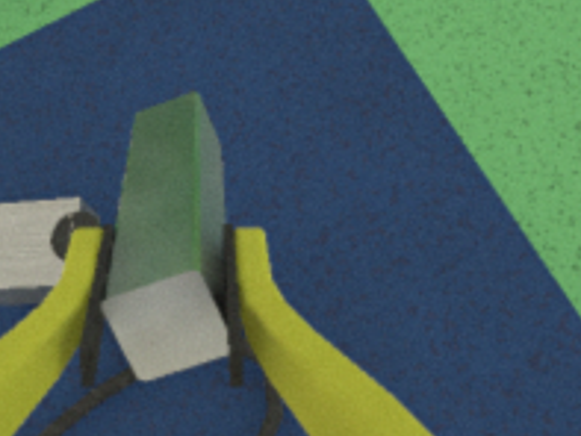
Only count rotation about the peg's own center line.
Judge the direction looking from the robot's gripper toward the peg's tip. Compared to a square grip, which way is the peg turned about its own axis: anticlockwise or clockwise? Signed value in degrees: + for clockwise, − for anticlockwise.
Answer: -21
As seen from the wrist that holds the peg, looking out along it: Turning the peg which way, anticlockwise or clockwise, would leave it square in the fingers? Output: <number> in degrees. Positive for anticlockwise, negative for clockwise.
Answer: -21
